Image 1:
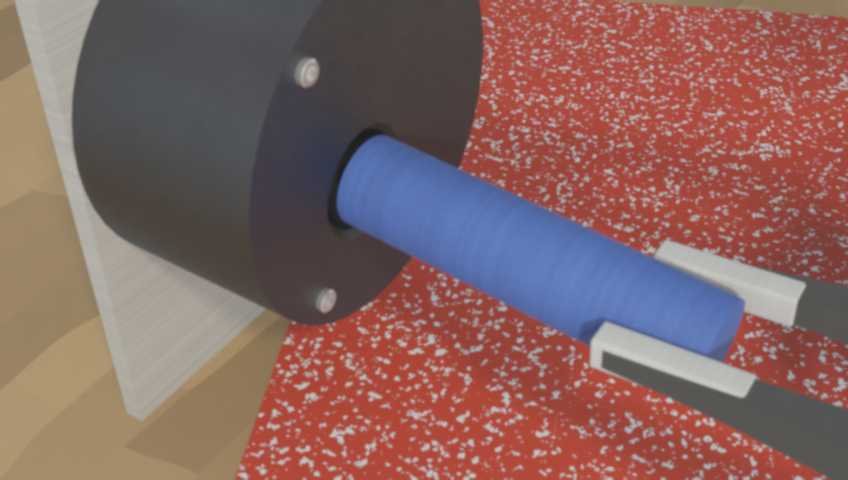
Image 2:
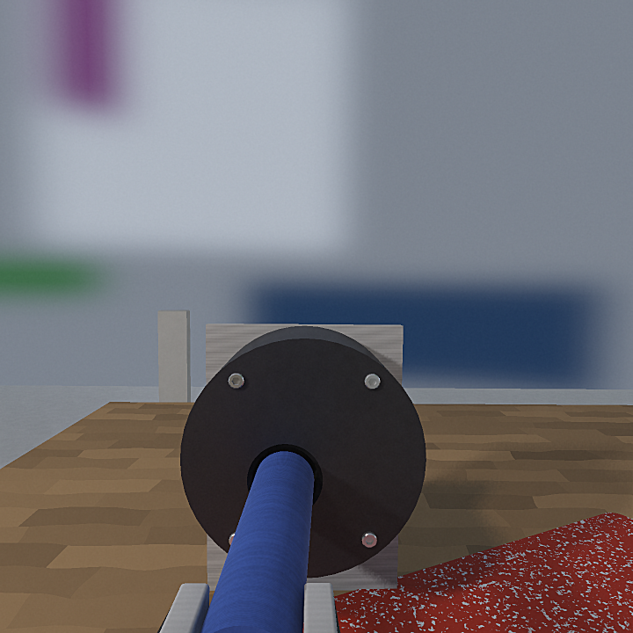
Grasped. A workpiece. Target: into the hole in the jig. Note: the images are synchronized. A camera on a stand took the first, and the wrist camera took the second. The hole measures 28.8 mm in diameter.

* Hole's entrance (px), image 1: (364, 182)
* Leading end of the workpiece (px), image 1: (367, 179)
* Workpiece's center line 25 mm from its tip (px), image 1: (445, 217)
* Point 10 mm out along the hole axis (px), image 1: (396, 194)
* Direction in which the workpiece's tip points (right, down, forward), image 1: [-0.81, -0.40, 0.42]
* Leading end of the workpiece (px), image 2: (284, 479)
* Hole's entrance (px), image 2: (284, 481)
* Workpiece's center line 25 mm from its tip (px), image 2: (278, 508)
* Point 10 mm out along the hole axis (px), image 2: (283, 491)
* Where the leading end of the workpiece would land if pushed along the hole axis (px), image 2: (284, 478)
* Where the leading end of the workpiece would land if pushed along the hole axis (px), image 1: (364, 178)

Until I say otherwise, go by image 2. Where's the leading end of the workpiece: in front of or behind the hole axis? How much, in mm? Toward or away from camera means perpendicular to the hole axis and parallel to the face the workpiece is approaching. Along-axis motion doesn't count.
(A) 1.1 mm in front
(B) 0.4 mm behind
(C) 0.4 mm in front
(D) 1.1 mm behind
A

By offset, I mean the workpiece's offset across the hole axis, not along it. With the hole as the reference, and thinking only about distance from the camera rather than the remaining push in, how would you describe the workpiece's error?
Closer to the camera than the target

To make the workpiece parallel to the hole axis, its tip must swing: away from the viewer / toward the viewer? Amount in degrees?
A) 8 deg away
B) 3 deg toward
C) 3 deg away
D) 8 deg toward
C

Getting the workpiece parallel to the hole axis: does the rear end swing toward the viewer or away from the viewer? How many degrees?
Toward, 3 deg

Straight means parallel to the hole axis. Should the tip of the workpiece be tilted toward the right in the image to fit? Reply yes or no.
no
